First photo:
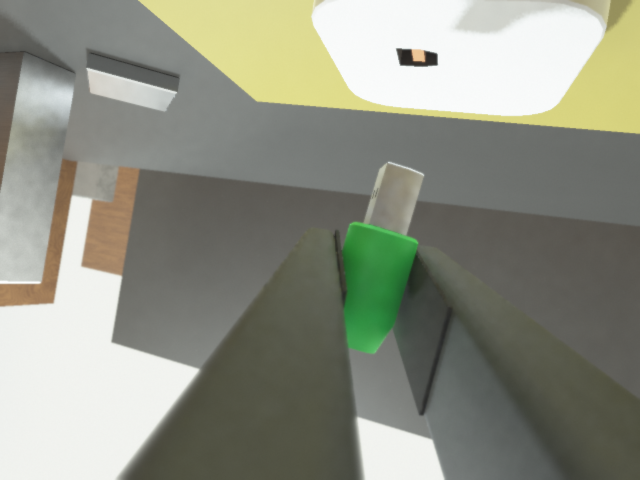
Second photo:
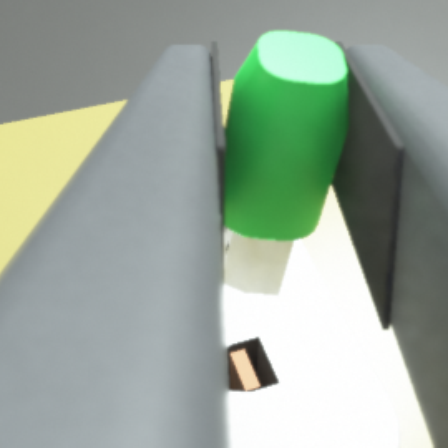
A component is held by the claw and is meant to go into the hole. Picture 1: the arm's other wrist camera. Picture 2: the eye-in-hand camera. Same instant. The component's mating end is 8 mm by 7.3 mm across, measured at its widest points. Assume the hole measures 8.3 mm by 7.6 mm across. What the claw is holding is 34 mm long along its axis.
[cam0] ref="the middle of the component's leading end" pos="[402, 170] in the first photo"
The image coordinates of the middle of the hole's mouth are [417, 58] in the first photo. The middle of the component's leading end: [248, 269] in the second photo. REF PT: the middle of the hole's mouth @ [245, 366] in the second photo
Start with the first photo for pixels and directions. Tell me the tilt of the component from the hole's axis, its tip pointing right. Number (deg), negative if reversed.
+7

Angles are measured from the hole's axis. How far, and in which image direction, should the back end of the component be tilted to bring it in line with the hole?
7° to the right

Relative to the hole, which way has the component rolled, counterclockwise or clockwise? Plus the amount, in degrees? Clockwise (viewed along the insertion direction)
18 degrees clockwise

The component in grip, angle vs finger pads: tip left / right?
Right

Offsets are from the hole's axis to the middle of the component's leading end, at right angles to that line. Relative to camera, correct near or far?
Far

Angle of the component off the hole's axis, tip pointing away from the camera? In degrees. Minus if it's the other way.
+2

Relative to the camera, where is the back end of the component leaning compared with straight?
Toward the camera

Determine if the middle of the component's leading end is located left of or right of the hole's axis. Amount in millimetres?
0.5 mm right

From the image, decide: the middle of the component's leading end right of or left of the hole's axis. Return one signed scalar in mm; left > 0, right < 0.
-0.5
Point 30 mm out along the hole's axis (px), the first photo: [392, 214]
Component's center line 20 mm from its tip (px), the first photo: [371, 272]
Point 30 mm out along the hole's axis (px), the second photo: [252, 219]
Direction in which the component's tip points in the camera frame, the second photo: [-0.13, 0.82, 0.56]
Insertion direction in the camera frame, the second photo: [0.00, 0.83, 0.56]
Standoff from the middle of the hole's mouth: 21.7 mm
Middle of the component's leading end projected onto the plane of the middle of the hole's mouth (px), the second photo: [243, 371]
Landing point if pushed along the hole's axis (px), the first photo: [420, 57]
